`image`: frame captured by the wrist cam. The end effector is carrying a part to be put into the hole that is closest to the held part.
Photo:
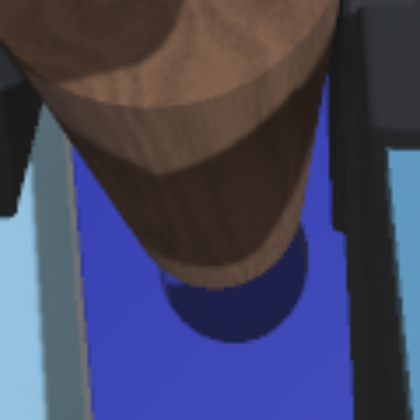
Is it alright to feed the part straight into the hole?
Yes. It's lined up and straight, so guide it straight in.
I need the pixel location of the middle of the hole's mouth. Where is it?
(233, 255)
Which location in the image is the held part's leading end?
(215, 187)
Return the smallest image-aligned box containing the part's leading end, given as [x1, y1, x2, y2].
[126, 95, 303, 288]
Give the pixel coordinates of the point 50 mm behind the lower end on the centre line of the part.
(199, 111)
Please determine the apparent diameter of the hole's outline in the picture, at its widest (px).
169 px
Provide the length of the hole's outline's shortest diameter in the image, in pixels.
150 px
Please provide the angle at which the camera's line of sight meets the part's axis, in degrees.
9°
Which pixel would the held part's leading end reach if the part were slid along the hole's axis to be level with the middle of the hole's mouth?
(229, 259)
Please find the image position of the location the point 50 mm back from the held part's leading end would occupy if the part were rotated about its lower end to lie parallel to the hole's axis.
(199, 111)
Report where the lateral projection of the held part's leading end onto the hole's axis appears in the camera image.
(219, 182)
